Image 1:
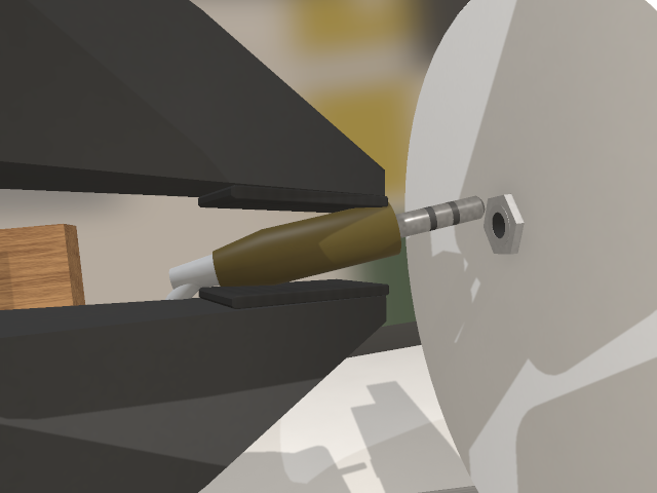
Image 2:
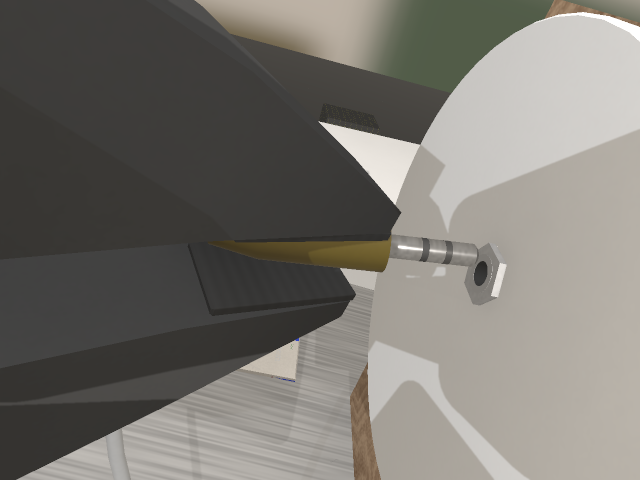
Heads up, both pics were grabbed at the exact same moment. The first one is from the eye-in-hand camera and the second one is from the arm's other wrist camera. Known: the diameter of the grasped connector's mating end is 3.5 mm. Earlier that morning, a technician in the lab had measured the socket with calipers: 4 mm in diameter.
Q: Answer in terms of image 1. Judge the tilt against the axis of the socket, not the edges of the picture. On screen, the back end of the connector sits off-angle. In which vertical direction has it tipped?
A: Down
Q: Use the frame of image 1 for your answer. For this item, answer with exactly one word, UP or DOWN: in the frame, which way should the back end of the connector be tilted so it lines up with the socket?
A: UP
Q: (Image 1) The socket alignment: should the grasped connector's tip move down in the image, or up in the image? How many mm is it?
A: Down, 3 mm
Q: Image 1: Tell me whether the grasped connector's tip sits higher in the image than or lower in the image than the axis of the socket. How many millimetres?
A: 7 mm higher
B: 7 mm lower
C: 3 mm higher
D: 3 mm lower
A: C
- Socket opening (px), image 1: (498, 225)
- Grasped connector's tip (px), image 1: (480, 206)
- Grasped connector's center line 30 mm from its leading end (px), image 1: (282, 253)
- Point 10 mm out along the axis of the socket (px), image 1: (434, 232)
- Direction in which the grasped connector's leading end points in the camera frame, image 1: [0.96, -0.23, 0.13]
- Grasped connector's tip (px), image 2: (475, 255)
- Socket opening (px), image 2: (480, 273)
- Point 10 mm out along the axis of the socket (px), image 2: (421, 260)
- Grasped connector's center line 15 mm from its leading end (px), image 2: (377, 244)
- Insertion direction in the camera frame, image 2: [0.96, 0.21, 0.17]
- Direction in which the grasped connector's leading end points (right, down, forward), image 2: [0.99, 0.11, 0.10]
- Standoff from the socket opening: 3 mm
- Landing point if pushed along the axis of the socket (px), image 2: (490, 259)
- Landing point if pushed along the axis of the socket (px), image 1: (496, 204)
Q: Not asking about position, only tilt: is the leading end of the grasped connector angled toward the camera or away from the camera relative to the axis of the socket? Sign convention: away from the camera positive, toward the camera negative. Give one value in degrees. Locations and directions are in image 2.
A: -4
